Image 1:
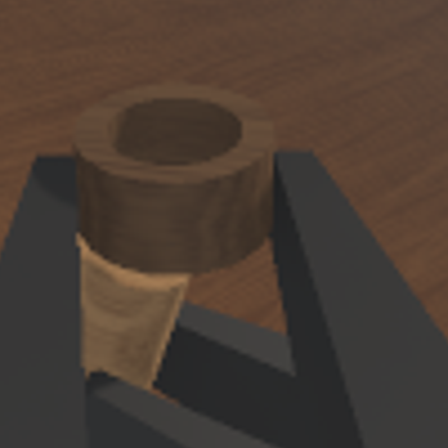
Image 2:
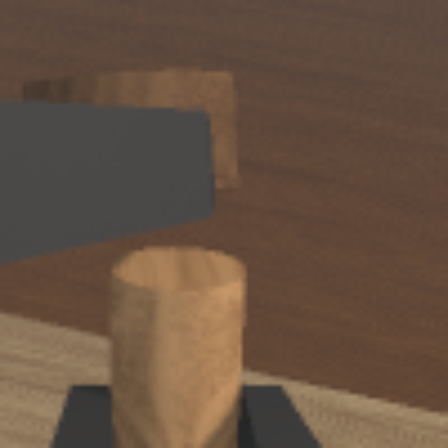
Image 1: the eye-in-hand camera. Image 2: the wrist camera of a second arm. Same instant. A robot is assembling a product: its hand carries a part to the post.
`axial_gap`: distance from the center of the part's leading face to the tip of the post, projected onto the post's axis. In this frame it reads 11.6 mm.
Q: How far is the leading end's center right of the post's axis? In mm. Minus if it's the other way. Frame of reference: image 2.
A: -6
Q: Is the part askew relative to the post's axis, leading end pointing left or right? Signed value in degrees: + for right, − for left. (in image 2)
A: 4
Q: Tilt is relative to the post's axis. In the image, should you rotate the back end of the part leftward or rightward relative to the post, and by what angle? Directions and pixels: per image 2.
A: Rightward, 4°
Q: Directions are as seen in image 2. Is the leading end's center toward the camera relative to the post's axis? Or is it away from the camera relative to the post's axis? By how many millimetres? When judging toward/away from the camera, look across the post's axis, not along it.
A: 5 mm toward
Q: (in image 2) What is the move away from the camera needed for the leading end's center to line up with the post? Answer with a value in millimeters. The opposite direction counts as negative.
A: 5
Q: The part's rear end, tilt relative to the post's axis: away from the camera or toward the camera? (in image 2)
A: away
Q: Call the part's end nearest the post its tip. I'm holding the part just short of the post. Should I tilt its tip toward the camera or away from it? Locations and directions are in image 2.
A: Away from the camera.
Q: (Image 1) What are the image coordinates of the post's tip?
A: (135, 250)
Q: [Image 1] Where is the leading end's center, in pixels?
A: (175, 221)
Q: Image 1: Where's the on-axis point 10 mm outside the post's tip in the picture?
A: (152, 196)
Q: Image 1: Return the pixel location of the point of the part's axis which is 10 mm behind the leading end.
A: (174, 159)
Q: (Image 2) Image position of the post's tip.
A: (178, 268)
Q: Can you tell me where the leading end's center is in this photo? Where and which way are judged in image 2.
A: (133, 194)
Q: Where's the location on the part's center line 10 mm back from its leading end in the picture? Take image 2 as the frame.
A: (129, 116)
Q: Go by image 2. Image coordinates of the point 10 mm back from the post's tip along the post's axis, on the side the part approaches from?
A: (180, 196)
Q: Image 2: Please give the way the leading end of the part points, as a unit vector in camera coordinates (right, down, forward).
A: [0.05, 1.00, 0.01]
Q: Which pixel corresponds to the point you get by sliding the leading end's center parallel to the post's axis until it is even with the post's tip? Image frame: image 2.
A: (132, 280)
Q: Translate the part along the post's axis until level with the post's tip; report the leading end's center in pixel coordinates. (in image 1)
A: (154, 285)
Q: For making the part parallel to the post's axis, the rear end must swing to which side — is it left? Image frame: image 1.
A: no
